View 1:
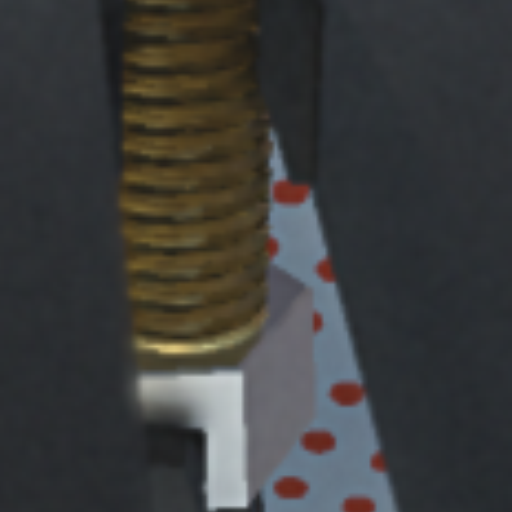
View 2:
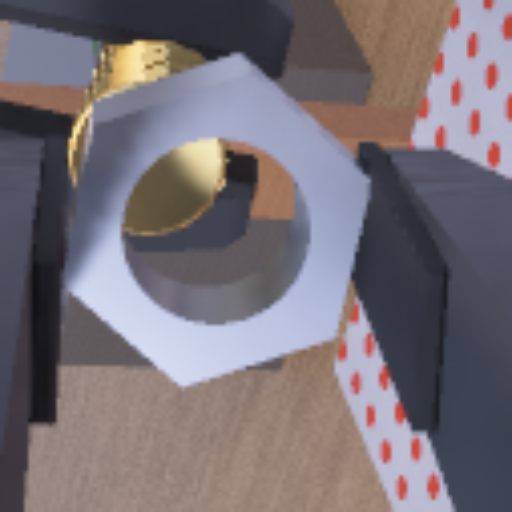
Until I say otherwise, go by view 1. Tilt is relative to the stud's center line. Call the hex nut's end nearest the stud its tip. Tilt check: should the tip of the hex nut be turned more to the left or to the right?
right
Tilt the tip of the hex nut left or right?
Right
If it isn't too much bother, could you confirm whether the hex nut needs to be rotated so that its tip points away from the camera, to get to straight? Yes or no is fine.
Yes
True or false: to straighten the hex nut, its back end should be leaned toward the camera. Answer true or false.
true
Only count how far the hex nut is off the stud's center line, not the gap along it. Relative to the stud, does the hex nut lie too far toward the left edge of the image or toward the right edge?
It lies too far toward the left edge.
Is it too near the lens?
No
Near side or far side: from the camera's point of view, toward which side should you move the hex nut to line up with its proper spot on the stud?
Near side
